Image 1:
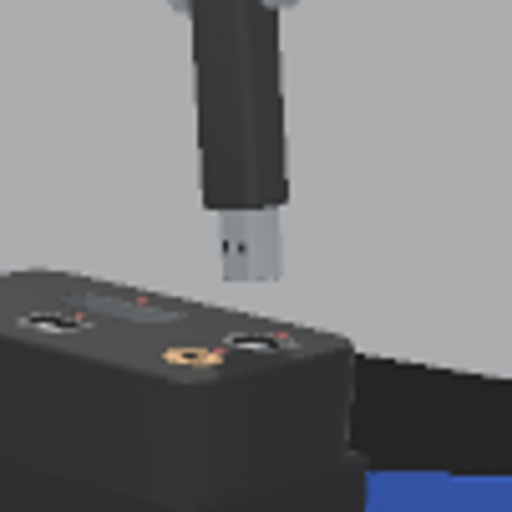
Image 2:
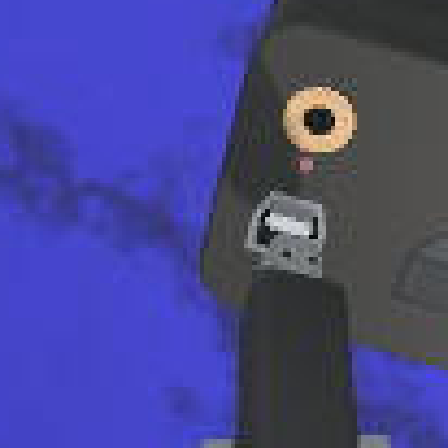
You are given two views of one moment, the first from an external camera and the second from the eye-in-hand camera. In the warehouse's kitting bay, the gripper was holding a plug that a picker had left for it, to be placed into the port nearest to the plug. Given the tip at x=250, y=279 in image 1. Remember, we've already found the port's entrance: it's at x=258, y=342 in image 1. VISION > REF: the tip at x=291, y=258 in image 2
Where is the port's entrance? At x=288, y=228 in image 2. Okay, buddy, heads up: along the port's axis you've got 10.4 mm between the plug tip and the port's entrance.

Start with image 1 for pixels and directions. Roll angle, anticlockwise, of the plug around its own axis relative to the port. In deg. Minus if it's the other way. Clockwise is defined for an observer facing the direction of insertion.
-3
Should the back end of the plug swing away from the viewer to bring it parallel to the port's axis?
no
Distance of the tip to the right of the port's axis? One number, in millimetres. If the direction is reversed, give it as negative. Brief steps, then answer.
Tip at x=250, y=279, port at x=258, y=342
Gap along the axis ≈ 10.4 mm
Pushed straight in, it lands at x=246, y=340
Its miss has a component of 12.2 px to the left
Scale that way ≈ 6.02 px/mm
Offset = 12.2 / 6.02 = 2.0 mm
So: -2.0
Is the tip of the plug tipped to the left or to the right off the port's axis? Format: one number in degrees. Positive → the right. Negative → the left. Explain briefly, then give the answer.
Tip at x=250, y=279
30 mm back along its center line: x=239, y=97
If it were straight, that would be at x=261, y=99
The difference has a component of 22.5 px to the left
At about 6.06 px/mm, that's 22.5 / 6.06 = 3.7 mm
Its back end leans asin(3.7 / 30) = 7° that way, so its tip points to the right
So: +7
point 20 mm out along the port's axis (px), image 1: x=266, y=222
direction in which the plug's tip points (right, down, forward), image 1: [0.06, 1.00, 0.02]
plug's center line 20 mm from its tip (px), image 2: x=293, y=339
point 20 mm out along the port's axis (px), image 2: x=266, y=295
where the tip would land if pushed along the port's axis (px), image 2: x=301, y=225
